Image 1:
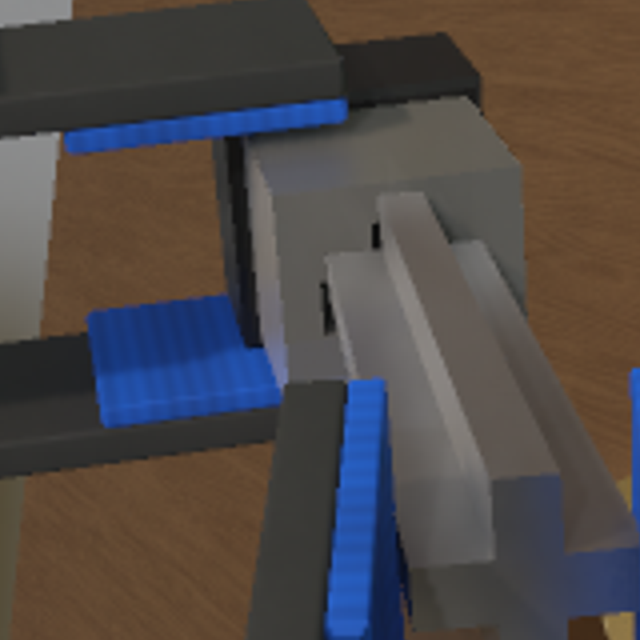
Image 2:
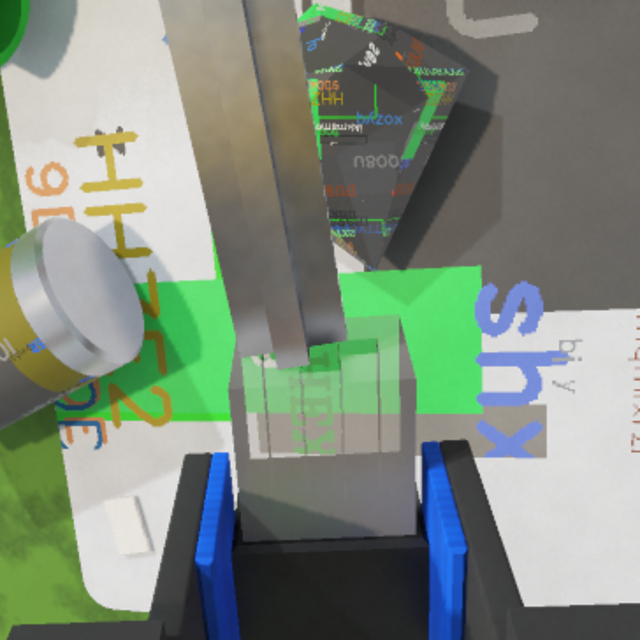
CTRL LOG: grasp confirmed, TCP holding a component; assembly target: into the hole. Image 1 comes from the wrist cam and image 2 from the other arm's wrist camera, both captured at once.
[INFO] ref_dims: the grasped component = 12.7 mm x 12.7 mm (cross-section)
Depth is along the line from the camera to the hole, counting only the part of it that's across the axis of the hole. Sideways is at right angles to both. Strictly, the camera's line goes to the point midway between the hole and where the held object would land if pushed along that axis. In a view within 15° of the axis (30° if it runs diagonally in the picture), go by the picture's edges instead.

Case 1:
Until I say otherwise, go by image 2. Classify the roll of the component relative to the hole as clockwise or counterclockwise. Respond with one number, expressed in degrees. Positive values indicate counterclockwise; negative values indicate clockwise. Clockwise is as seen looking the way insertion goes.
-1

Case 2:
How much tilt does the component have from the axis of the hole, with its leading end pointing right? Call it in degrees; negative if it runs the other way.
7

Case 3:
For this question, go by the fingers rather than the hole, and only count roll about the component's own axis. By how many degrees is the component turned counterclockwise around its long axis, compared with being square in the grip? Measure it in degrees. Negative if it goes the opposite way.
1

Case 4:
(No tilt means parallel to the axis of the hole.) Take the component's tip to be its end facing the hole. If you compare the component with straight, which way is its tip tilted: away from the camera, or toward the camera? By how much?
Away from the camera, 5 degrees

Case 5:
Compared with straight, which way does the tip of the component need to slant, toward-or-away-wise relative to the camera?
Toward the camera

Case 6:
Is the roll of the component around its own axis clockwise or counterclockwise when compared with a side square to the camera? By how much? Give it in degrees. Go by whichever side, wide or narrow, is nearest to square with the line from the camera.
5° clockwise

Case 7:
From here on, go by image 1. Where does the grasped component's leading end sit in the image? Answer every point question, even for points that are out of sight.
[405, 269]

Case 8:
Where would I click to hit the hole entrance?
[404, 298]

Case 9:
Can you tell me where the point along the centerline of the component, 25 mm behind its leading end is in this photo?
[440, 358]

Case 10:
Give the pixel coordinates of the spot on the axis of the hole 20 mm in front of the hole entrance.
[455, 396]

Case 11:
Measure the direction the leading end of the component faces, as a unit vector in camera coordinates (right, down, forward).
[-0.06, -0.31, 0.95]

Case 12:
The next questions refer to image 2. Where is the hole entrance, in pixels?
[319, 349]

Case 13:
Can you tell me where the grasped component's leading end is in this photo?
[293, 342]

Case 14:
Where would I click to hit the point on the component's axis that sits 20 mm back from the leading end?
[261, 176]

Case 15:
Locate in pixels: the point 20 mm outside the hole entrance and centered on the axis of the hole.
[310, 177]

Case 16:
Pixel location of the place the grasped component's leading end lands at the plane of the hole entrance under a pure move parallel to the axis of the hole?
[294, 350]

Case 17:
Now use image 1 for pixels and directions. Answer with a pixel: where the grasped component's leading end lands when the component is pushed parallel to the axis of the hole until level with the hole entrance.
[403, 264]
